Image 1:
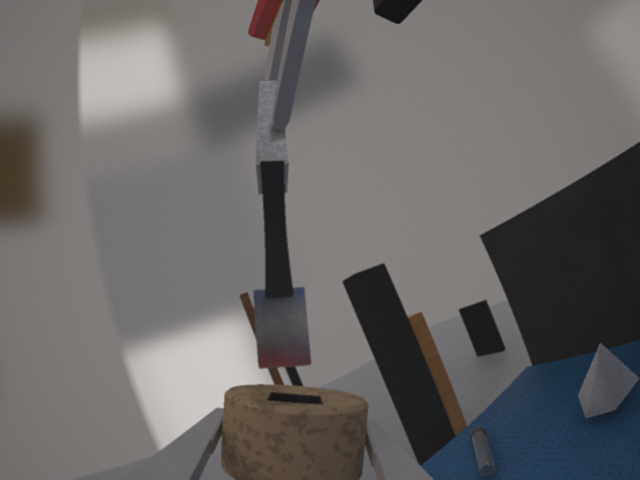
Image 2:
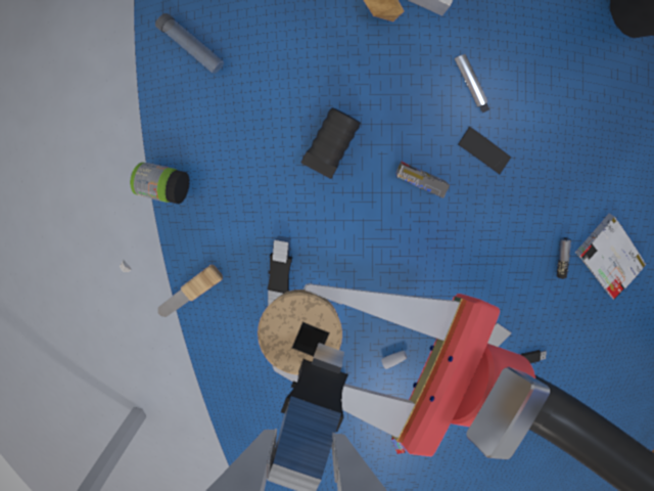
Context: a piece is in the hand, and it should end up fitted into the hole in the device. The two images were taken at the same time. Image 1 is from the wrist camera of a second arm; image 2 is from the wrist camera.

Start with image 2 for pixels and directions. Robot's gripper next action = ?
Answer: Swing the piece's tail end 7° right and 7° up in the image, pivoting on its tip. Twist it 3° clockwise, as seen from its tail end. Shift the piece 10.1 mm left and 8.6 mm up in the image. Then push it straight in.
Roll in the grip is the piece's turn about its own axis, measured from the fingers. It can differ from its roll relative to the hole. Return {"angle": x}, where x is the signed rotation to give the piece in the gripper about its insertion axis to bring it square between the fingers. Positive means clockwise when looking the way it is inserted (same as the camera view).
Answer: {"angle": -15}
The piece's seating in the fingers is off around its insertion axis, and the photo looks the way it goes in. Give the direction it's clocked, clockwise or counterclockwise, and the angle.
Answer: clockwise, 15°
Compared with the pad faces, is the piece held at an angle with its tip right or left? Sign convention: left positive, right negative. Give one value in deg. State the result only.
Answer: -7
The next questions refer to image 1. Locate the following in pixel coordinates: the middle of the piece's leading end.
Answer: [284, 367]
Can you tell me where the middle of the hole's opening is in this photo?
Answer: [295, 398]
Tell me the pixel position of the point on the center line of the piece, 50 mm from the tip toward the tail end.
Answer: [274, 222]
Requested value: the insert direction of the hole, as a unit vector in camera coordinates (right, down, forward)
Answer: [-0.07, 0.96, -0.27]
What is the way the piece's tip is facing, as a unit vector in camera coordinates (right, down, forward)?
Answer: [0.09, 0.94, -0.34]
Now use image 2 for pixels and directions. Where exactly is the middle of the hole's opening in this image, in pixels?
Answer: [310, 340]
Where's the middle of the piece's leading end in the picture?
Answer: [327, 358]
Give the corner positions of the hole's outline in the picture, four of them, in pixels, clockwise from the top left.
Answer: [302, 322], [329, 332], [318, 358], [292, 347]
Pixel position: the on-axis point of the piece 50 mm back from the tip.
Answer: [316, 397]
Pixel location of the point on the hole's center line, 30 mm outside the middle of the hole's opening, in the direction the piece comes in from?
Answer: [310, 352]
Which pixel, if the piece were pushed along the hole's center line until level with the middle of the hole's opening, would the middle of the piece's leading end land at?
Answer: [326, 353]
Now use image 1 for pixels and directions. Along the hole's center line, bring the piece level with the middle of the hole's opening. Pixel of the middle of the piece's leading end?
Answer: [282, 403]
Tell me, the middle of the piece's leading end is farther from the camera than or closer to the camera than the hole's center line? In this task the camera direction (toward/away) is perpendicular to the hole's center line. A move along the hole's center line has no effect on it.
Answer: Closer
